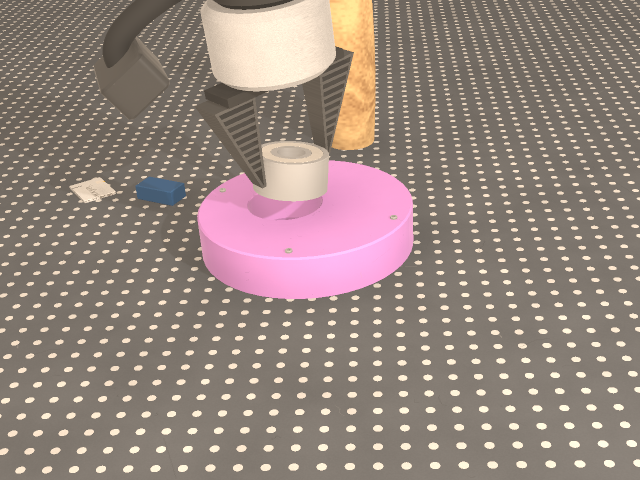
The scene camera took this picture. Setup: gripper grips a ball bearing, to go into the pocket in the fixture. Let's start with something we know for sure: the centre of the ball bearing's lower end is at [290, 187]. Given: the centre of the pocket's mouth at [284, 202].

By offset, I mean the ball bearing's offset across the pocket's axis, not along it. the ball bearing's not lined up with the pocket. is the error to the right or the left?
to the right
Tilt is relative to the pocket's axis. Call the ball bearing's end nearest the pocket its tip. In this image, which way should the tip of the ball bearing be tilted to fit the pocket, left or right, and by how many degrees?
Right, 6 degrees
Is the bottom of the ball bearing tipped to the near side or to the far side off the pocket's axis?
Near side
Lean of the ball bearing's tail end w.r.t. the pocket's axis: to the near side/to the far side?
Far side
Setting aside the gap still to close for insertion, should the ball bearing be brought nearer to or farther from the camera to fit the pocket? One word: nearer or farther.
farther
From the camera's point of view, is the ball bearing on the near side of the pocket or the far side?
The near side.
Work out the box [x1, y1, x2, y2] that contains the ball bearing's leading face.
[253, 175, 327, 201]
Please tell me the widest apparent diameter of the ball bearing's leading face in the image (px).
74 px
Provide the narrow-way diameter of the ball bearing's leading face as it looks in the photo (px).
26 px
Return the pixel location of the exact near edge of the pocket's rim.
[286, 219]
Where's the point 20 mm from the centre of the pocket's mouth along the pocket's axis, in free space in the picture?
[282, 173]
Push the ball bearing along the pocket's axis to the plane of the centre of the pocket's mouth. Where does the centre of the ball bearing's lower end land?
[291, 205]
